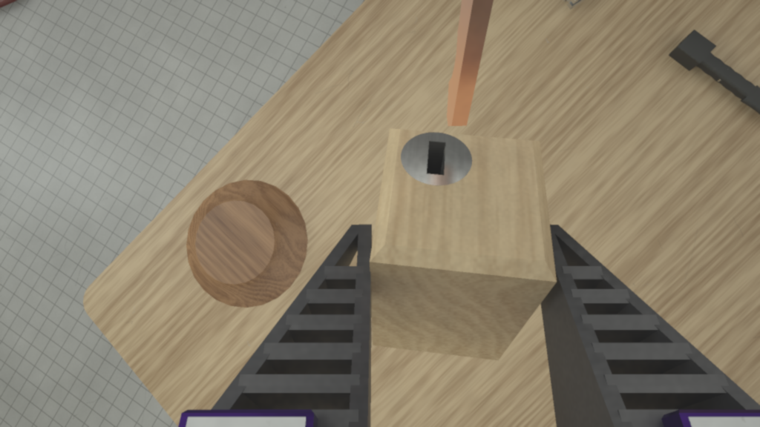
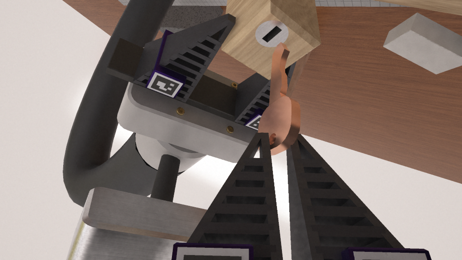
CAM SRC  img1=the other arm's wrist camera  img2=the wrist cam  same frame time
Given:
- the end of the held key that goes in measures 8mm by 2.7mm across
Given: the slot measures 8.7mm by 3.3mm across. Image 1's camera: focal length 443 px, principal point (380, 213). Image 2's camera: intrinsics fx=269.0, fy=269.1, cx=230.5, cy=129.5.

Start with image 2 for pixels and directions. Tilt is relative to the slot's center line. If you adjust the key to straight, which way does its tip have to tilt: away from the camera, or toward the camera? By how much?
Away from the camera, 2 degrees
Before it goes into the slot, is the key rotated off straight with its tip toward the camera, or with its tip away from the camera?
It's rotated with its tip toward the camera.
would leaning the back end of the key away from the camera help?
no
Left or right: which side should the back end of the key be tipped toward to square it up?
Right
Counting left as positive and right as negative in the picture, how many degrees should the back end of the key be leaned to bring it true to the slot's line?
-3°
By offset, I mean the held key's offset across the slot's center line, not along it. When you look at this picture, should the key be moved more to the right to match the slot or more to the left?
left
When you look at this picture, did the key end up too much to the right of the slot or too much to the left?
right
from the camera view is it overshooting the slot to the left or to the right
to the right
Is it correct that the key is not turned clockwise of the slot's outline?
Yes
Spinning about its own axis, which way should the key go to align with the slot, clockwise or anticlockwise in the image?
It should go clockwise.
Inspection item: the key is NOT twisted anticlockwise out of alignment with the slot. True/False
False
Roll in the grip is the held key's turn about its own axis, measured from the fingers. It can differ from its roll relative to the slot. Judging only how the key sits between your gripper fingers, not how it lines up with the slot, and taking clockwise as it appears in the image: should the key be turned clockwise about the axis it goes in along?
No
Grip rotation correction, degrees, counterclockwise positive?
+29°
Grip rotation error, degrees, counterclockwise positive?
-29°
